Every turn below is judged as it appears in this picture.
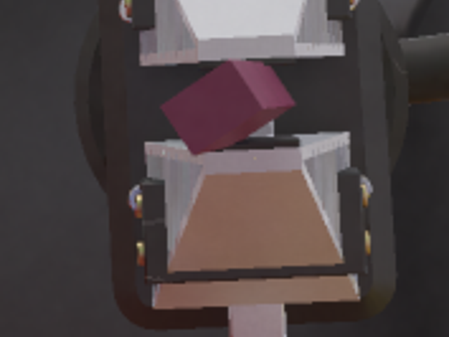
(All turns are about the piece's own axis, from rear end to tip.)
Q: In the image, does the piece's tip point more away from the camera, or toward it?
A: Toward

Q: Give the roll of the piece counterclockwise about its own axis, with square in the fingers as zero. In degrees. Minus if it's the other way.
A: 30.9

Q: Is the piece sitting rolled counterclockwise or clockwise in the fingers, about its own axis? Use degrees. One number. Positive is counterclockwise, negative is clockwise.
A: 30.9
